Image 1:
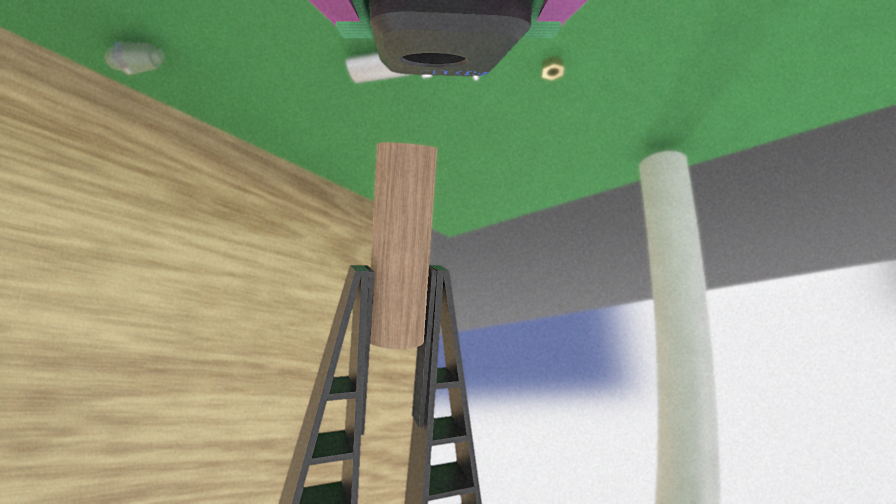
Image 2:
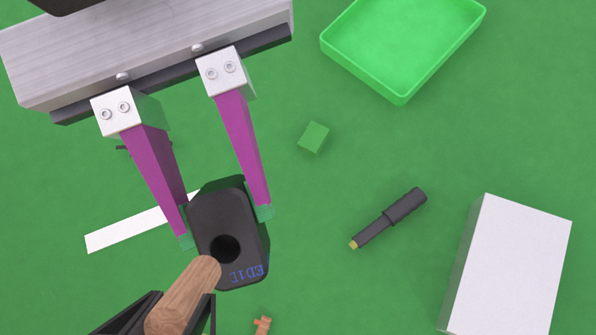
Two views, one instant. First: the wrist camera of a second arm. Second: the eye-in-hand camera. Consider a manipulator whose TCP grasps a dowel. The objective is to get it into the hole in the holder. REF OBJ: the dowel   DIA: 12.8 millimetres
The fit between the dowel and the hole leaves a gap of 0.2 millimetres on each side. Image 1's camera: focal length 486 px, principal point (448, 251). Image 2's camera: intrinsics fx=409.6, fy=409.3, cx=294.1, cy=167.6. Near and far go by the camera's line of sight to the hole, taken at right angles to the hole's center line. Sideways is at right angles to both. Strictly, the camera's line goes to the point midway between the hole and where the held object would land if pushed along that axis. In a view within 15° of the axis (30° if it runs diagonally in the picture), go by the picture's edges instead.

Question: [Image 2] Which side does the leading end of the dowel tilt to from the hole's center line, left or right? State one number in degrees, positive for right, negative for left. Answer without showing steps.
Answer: 5

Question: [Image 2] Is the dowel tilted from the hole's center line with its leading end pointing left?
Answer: no

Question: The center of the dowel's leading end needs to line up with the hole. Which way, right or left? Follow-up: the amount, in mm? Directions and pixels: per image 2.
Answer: 4.2 mm right

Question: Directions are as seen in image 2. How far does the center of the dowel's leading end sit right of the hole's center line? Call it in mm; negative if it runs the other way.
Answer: -4.2

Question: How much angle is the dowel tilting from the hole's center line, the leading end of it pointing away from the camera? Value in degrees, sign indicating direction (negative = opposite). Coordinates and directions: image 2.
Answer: 0

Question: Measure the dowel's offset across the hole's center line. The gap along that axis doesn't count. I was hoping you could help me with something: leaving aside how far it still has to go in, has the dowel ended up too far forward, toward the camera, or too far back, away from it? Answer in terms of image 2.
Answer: back

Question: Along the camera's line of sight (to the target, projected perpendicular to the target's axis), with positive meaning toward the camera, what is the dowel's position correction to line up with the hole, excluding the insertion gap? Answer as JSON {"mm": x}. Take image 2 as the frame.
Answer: {"mm": 3.6}
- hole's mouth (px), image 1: (434, 60)
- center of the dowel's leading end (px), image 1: (407, 146)
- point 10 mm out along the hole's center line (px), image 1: (433, 110)
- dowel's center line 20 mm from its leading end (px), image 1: (401, 238)
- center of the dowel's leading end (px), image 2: (205, 270)
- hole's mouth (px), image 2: (224, 250)
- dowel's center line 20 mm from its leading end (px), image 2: (189, 293)
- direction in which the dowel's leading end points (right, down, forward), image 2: [0.04, -0.13, 0.99]
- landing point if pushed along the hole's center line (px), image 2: (212, 253)
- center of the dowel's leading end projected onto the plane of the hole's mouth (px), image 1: (407, 59)
